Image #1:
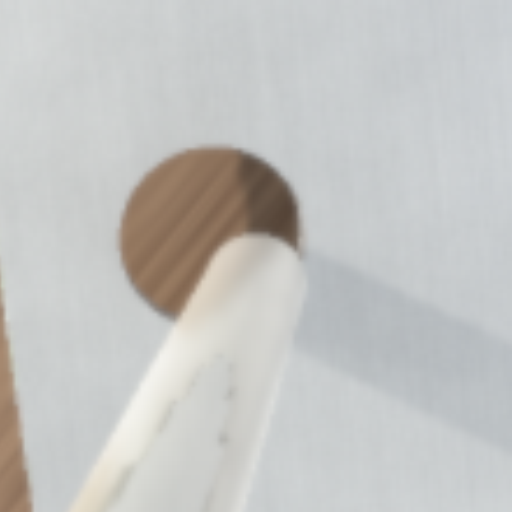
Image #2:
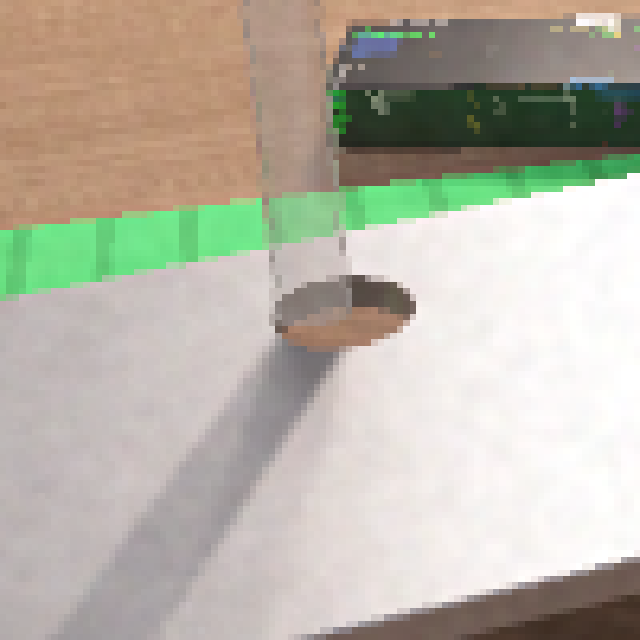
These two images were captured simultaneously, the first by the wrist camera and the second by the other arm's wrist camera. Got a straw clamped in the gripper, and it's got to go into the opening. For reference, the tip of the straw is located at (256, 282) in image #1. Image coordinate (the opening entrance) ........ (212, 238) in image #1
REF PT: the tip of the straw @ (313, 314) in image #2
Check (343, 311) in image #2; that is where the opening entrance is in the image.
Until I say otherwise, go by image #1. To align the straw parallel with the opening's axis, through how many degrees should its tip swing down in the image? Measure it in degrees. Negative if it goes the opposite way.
-0.8

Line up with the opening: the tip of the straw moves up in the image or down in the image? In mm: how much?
Up, 4.4 mm

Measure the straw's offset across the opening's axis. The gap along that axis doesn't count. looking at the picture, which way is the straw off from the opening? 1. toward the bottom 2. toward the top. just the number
1

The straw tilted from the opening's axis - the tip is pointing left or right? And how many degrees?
Right, 11.6 deg

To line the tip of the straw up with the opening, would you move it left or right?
Left

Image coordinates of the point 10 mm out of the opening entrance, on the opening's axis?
(222, 256)

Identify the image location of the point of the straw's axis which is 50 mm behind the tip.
(208, 397)

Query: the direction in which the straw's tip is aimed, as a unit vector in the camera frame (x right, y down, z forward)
[0.20, -0.15, 0.97]

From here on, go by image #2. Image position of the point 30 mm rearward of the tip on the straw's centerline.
(291, 104)

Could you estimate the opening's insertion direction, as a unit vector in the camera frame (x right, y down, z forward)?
[0.06, 0.88, 0.48]

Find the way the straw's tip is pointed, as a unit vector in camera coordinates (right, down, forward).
[0.08, 0.95, 0.29]

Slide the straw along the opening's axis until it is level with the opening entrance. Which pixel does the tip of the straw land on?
(315, 331)

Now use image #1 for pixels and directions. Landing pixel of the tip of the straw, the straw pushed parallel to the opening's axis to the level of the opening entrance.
(253, 277)

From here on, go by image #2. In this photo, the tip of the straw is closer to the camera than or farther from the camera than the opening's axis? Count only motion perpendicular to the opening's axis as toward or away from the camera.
Closer

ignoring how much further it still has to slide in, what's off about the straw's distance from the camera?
it's too close
